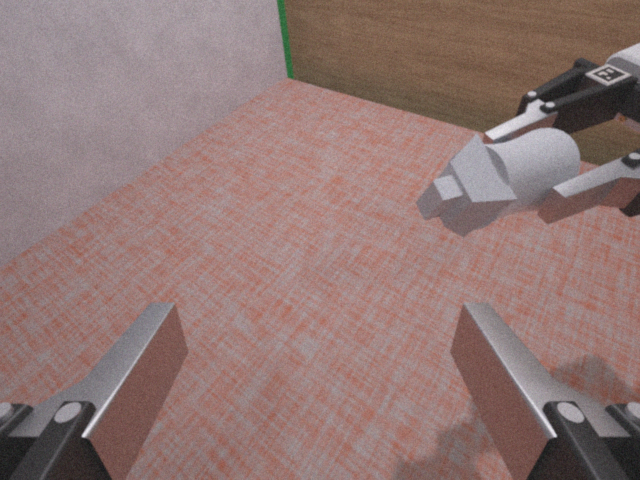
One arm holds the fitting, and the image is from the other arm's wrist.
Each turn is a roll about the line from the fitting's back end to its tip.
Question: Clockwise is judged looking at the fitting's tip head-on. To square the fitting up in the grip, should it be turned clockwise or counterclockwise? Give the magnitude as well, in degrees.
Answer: counterclockwise, 18 degrees
